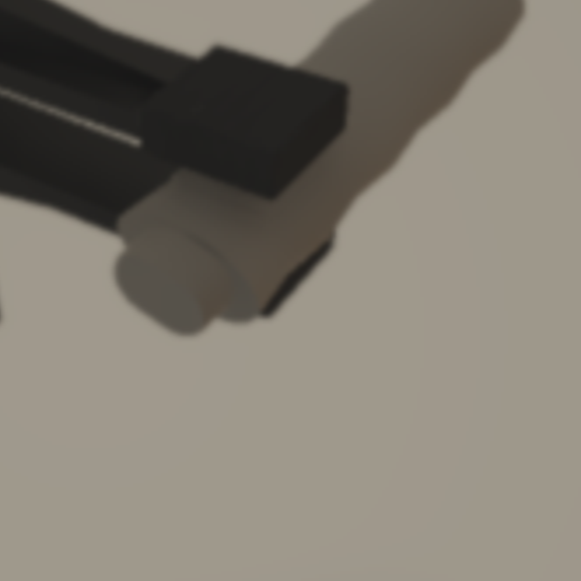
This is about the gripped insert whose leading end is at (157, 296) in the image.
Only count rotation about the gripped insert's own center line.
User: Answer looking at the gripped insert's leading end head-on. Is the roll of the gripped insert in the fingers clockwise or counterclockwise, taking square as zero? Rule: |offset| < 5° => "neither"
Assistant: clockwise

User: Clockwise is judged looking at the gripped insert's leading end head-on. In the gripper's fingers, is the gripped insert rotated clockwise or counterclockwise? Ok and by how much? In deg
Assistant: 15° clockwise

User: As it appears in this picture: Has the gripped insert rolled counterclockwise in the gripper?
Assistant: no

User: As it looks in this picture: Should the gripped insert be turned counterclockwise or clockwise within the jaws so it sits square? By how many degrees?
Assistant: 15° counterclockwise
